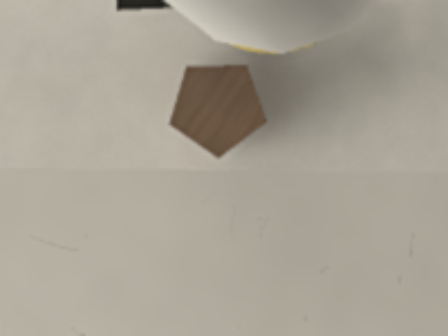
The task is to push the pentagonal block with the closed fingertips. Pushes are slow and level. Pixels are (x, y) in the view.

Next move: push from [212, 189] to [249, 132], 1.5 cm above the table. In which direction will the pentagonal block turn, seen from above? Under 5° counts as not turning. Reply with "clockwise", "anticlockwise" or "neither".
anticlockwise
